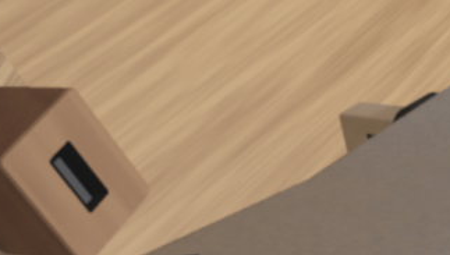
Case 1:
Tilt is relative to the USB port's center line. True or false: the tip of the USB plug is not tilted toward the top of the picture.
False

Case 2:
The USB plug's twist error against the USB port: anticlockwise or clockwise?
The twist error is clockwise.

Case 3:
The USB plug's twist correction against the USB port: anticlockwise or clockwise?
The twist correction is anticlockwise.

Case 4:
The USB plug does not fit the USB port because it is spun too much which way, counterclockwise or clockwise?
clockwise

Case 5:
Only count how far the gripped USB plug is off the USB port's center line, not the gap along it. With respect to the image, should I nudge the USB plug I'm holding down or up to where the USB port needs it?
down

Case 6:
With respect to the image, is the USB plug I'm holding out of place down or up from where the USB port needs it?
up

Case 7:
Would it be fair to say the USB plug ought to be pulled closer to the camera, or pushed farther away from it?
pushed
